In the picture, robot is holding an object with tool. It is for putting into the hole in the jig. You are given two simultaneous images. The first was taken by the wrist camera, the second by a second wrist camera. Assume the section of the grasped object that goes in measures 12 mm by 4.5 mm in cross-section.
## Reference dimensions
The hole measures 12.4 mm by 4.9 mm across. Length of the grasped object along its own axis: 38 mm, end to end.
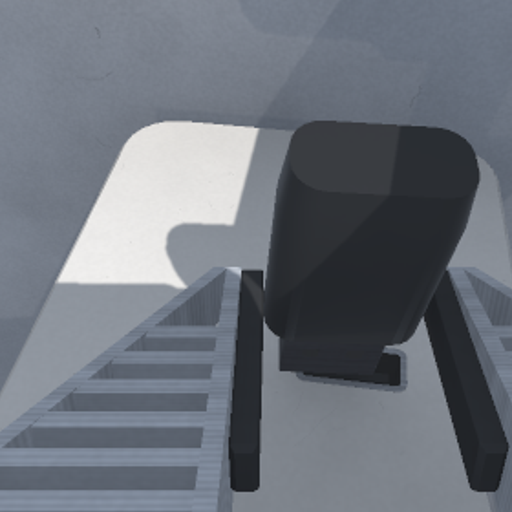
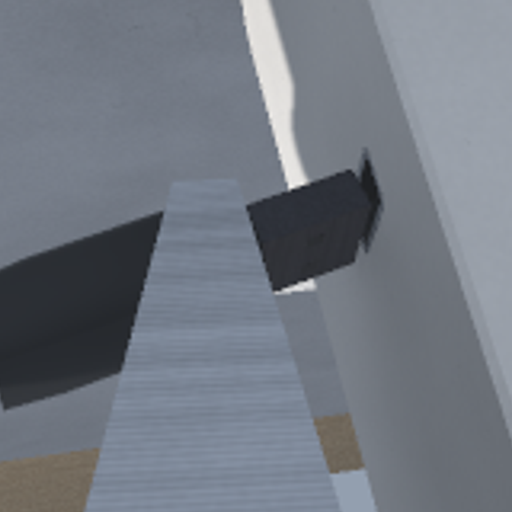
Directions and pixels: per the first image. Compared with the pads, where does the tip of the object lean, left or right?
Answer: left
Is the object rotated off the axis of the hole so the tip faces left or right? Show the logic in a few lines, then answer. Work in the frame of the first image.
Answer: Tip at [325, 357]
30 mm back along its center line: [367, 215]
If it were straight, that would be at [344, 174]
The difference has a component of 28.4 px right
At about 10.43 px/mm, that's 28.4 / 10.43 = 2.7 mm
Its rear end leans asin(2.7 / 30) = 5° that way, so its tip points left
So: left
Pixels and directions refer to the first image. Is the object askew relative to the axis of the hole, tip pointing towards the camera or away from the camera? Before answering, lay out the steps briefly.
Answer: If it were straight, the object would be seen about 36° from end-on
It's seen about 27° from end-on
Its rear end leans 36 - 27 = 9° towards the camera, so its tip points away from the camera
So: away
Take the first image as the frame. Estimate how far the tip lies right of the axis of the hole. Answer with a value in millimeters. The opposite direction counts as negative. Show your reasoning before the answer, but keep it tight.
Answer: Tip at [325, 357], hole at [351, 364]
Gap along the axis ≈ 0.9 mm
Pushed straight in, it lands at [325, 361]
Its miss has a component of 26.8 px left
Scale that way ≈ 7.86 px/mm
Offset = 26.8 / 7.86 = 3.4 mm
So: -3.4
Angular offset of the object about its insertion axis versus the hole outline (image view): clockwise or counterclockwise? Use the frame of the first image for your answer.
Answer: counterclockwise
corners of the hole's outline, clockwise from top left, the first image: [305, 343], [400, 354], [400, 386], [301, 375]
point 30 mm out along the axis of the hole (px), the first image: [377, 185]
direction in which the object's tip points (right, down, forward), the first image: [-0.08, 0.62, 0.78]
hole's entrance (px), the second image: [366, 202]
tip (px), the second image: [353, 216]
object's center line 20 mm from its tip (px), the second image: [167, 283]
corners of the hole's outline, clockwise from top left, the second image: [367, 153], [381, 200], [365, 247], [352, 204]
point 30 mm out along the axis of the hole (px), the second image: [61, 266]
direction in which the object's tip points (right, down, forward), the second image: [0.92, -0.31, 0.25]
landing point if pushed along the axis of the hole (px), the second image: [362, 215]
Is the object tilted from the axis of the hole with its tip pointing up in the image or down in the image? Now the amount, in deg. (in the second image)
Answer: up, 7 degrees
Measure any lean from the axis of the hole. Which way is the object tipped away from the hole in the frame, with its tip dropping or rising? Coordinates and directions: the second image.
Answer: rising
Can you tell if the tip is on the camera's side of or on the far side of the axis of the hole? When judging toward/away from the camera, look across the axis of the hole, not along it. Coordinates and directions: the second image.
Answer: far side
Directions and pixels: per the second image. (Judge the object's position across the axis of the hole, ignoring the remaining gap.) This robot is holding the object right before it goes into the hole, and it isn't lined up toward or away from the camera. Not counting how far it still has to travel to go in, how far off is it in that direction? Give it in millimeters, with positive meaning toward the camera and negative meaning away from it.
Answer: -3.2 mm
